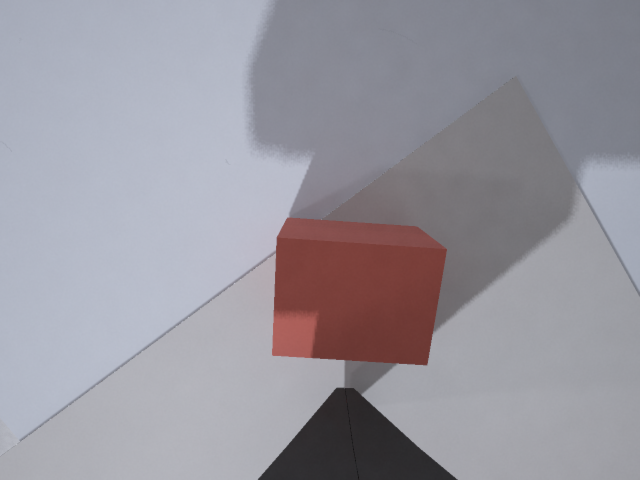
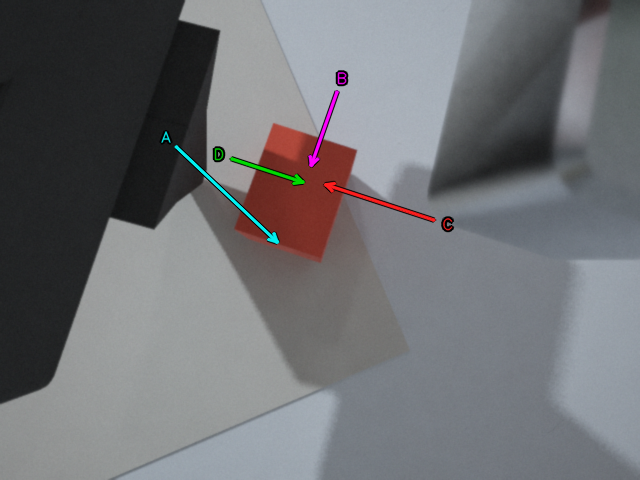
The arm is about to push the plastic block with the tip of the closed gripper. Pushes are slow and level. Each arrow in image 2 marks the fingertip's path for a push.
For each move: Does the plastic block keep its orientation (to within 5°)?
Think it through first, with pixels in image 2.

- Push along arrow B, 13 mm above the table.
Center of mass: [298, 197]
Path: [337, 92] to [311, 165]
The line of the push goes through the center of mass.
That leaves almost no lever to turn it.
Answer: Yes
